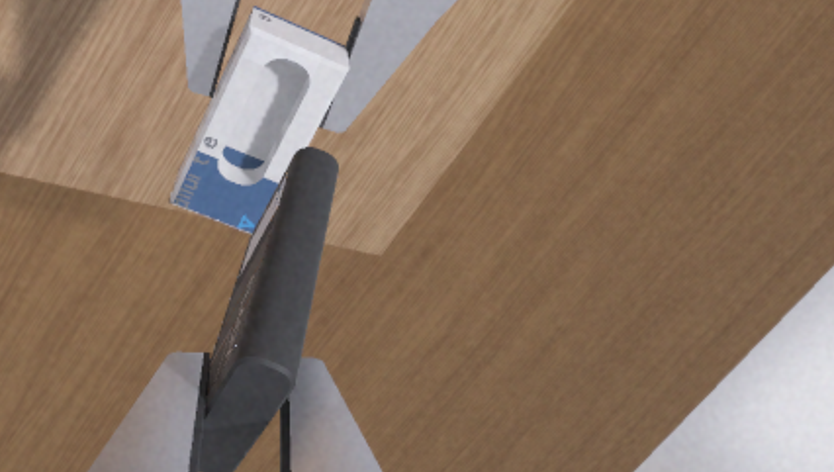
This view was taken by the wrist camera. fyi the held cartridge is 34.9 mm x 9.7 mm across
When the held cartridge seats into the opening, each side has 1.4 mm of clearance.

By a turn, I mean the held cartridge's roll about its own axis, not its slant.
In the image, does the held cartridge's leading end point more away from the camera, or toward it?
away
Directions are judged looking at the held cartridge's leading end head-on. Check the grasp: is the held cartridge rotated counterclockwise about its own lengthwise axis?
yes
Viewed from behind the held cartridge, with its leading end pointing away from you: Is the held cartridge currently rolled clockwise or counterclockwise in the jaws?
clockwise
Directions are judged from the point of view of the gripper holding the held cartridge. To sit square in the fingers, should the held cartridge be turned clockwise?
no
